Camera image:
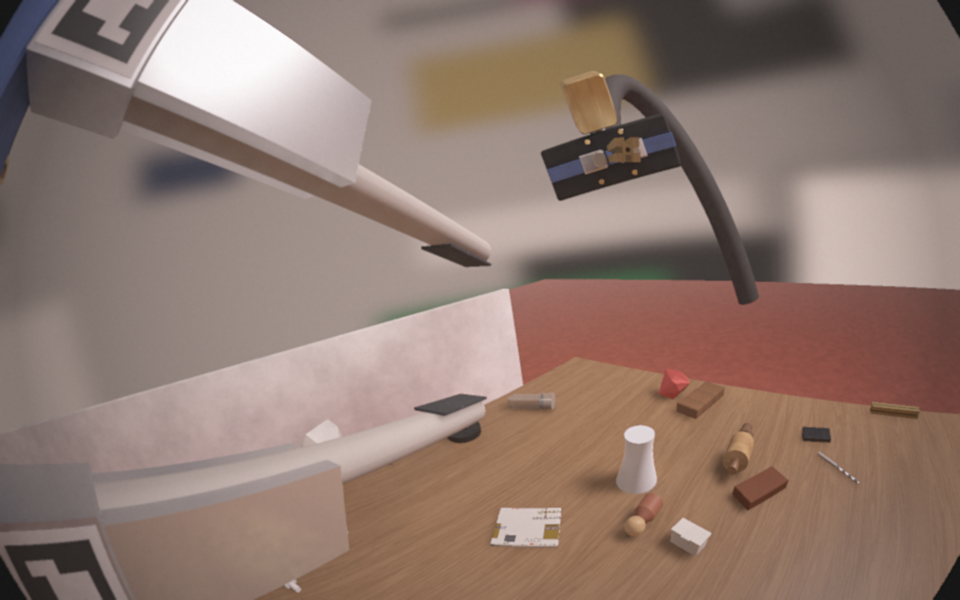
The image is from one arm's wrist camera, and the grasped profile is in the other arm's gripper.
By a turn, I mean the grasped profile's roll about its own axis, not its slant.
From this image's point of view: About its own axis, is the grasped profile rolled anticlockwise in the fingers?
No
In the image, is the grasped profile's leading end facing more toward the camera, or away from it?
Toward
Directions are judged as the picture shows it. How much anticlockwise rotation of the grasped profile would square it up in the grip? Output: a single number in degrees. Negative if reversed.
16
